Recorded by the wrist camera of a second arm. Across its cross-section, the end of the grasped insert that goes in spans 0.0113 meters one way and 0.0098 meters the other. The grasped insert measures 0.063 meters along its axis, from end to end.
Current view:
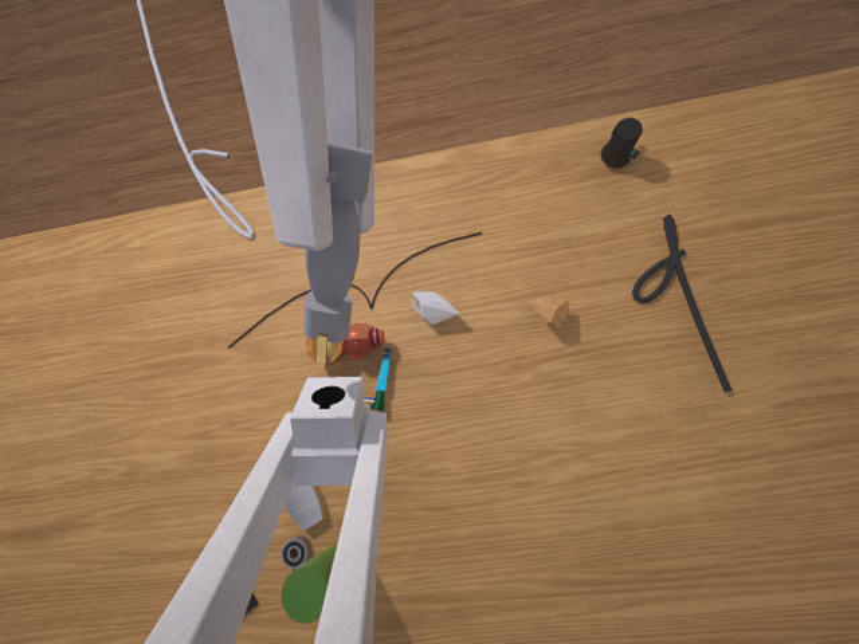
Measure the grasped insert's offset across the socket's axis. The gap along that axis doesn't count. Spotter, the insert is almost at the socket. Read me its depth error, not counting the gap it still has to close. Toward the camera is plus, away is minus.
-4.4 mm
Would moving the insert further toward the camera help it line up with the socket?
Yes
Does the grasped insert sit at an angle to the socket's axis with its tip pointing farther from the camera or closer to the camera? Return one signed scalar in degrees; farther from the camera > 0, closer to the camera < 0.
16
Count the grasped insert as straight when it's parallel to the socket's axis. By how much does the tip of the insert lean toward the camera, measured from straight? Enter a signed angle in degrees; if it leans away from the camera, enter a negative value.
-16°
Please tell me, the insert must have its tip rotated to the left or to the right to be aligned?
To the right.
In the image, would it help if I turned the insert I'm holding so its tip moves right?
Yes
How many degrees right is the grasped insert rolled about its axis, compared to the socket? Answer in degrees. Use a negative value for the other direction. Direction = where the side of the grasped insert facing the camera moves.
-1
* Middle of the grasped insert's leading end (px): (325, 355)
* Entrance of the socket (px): (328, 395)
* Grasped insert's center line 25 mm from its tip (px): (329, 290)
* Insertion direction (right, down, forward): [0.00, 0.90, 0.43]
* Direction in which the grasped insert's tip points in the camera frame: [-0.21, 0.76, 0.61]
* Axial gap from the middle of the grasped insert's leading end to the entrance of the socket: 11.9 mm
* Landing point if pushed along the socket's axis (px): (329, 387)
